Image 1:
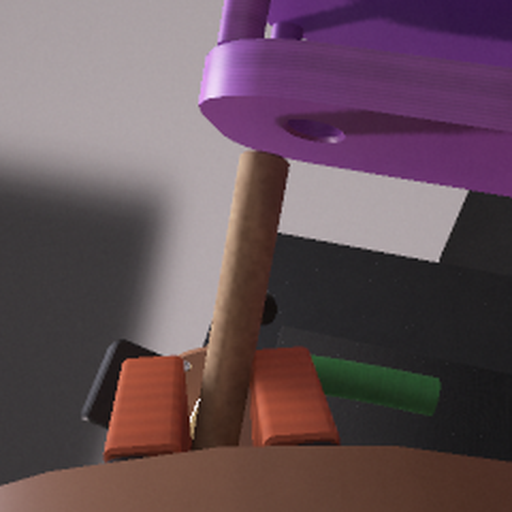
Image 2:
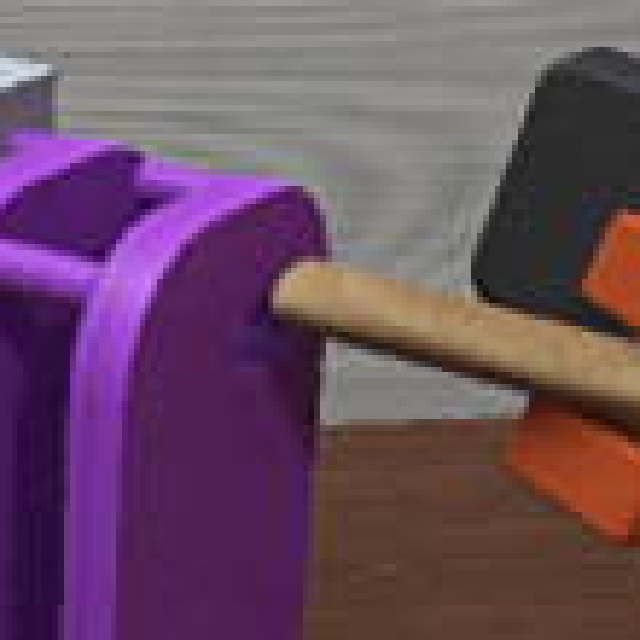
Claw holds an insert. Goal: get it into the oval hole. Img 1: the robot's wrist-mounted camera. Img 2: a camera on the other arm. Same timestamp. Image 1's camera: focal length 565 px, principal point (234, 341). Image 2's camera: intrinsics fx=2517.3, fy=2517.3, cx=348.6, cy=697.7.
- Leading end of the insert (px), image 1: (265, 157)
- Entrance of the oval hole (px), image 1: (313, 131)
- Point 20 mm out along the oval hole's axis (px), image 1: (281, 287)
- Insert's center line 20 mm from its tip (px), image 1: (239, 307)
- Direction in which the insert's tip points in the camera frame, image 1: [0.17, -0.97, -0.17]
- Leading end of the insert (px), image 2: (295, 293)
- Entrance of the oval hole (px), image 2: (262, 335)
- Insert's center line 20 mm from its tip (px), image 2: (485, 343)
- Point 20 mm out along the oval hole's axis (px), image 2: (447, 382)
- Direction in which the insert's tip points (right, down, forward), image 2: [-0.89, -0.29, 0.34]
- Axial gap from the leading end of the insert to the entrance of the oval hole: 3.9 mm
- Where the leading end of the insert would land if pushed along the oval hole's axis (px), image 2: (260, 284)
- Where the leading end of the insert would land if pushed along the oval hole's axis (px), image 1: (271, 127)
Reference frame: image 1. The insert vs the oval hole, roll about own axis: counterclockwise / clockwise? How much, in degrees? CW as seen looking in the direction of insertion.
6° clockwise
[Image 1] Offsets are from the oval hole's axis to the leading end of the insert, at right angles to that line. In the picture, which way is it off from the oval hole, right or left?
left
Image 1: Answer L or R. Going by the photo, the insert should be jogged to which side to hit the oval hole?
R
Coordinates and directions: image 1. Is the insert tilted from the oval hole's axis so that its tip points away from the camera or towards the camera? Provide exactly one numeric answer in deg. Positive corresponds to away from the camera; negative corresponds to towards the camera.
0
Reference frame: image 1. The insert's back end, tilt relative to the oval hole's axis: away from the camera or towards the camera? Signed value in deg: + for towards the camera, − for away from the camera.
0
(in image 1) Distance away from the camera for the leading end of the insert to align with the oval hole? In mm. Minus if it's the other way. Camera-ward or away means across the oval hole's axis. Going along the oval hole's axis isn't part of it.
-1.9
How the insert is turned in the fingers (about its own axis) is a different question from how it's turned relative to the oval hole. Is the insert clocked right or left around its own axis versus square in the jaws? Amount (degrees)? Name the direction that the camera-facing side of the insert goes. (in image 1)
8° left
